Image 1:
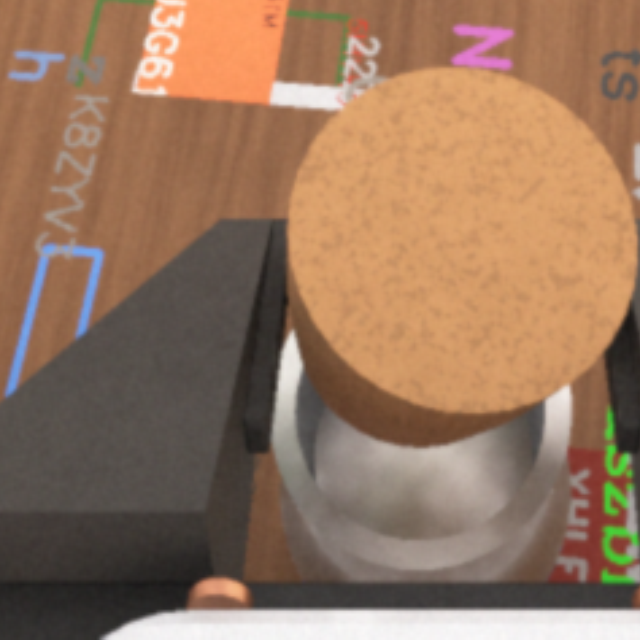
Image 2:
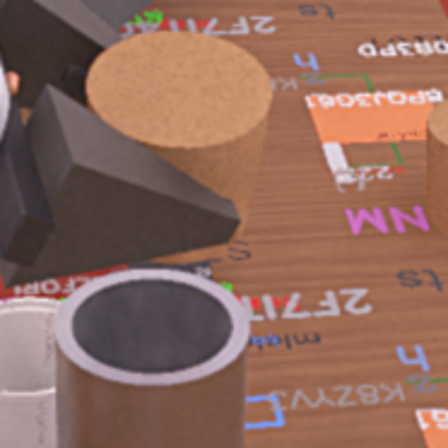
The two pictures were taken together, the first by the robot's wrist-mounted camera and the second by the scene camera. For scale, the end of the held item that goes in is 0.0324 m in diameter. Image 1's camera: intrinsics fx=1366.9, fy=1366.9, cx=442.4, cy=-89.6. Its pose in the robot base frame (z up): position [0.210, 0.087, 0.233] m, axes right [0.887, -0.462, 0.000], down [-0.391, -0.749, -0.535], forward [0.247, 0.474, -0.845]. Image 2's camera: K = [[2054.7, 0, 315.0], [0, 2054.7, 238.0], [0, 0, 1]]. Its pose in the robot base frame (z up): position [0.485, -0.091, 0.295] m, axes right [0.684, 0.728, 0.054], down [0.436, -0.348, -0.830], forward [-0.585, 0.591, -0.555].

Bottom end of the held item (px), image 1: (417, 318)
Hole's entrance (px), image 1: (420, 404)
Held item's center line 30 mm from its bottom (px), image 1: (462, 234)
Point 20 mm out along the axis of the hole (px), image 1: (418, 365)
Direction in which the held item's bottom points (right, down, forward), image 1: [-0.16, 0.52, 0.84]
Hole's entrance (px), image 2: (152, 324)
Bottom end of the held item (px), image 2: (172, 213)
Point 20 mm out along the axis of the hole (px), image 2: (153, 242)
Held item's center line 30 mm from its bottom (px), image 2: (179, 94)
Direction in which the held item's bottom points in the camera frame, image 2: [-0.09, 0.73, 0.68]
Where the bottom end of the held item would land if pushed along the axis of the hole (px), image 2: (170, 322)
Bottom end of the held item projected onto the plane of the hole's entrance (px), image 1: (420, 374)

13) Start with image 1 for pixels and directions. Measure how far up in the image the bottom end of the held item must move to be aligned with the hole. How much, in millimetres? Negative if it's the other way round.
-3.8

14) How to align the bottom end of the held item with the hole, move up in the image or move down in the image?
Down

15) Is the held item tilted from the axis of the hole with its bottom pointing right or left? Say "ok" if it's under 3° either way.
Left

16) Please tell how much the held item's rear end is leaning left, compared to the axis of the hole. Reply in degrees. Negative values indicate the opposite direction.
-9

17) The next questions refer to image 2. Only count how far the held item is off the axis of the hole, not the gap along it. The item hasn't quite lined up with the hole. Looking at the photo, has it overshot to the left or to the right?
It has overshot to the right.

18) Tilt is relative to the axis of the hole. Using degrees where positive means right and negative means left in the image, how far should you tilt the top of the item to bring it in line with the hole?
-2°

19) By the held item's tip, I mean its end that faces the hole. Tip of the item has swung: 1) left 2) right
1
